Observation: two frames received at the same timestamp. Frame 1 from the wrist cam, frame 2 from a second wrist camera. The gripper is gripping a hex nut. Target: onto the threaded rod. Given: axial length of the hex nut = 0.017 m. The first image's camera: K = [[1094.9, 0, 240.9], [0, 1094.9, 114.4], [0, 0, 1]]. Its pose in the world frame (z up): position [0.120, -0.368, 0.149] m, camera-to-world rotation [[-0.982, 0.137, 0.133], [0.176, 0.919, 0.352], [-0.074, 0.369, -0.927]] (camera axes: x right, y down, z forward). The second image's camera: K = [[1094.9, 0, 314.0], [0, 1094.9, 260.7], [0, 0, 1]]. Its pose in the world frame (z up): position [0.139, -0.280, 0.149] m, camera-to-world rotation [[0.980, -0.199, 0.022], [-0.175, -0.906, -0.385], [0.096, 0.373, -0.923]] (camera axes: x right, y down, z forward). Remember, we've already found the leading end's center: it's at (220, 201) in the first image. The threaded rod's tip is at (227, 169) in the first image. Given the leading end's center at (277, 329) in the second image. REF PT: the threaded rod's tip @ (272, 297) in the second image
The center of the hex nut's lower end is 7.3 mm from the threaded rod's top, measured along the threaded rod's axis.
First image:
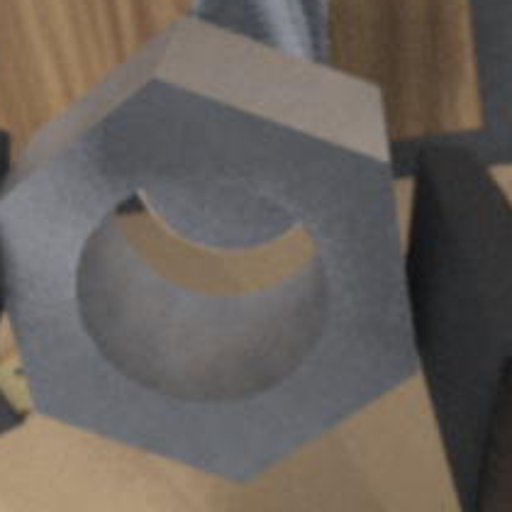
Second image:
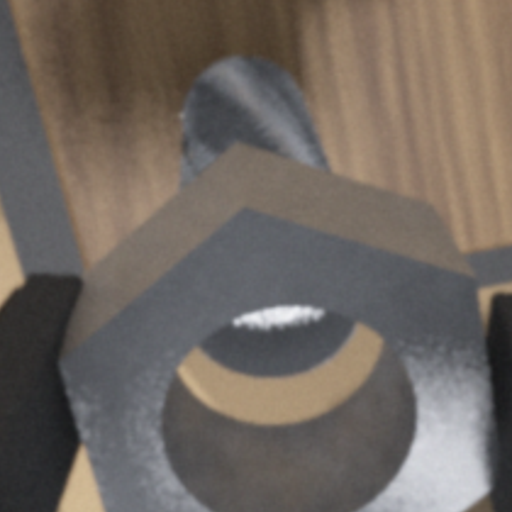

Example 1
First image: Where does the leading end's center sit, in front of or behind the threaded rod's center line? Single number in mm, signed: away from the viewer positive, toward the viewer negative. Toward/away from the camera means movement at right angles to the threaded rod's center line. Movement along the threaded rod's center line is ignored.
-0.1

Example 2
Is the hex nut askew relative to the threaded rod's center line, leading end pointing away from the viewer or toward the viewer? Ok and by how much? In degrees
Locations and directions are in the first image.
0 deg
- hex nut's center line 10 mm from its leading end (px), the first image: (210, 253)
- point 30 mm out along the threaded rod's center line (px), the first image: (193, 337)
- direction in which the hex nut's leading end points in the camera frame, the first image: [0.07, -0.36, 0.93]
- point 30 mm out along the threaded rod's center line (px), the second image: (296, 461)
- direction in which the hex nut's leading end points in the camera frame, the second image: [-0.10, -0.38, 0.92]
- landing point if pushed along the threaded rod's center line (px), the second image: (272, 297)
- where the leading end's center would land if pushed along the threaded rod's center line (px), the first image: (227, 169)
